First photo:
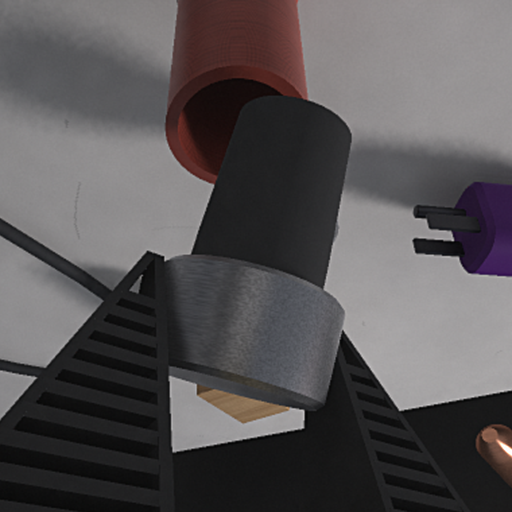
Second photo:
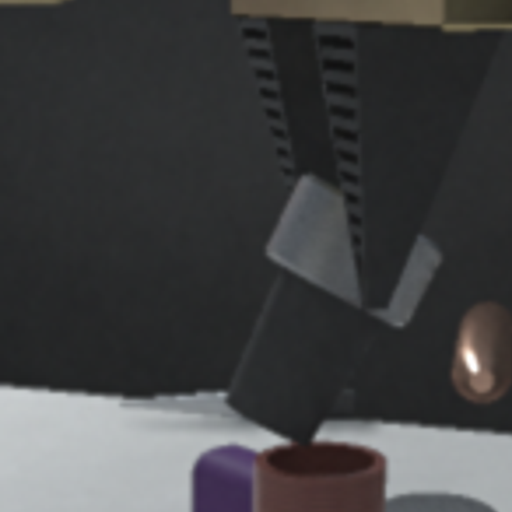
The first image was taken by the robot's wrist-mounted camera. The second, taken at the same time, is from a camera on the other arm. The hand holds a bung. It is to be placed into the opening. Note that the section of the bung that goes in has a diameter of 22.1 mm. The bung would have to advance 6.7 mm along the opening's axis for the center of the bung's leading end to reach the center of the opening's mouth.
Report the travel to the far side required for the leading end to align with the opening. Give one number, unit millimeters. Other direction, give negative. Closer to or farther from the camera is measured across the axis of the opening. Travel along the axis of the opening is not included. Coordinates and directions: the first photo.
5

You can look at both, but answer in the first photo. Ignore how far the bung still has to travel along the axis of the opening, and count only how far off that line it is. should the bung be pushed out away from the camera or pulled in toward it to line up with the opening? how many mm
pushed out away from the camera, 5 mm

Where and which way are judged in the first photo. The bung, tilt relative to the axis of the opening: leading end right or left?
right

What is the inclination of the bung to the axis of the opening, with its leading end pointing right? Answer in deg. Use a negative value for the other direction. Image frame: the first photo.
17

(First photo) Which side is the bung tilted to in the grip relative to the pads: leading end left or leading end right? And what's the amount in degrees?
right, 1 degree

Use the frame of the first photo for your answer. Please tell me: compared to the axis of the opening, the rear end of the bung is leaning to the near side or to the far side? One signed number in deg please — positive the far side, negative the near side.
23
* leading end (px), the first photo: [294, 130]
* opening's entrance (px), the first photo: [238, 132]
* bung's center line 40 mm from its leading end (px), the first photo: [234, 355]
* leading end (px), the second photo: [267, 423]
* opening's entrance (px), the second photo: [320, 459]
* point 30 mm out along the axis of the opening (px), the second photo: [323, 307]
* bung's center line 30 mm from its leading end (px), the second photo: [337, 285]
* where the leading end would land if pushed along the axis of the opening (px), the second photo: [267, 455]
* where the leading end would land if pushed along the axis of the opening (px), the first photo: [292, 106]

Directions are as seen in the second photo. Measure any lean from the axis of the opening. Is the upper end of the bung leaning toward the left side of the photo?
No
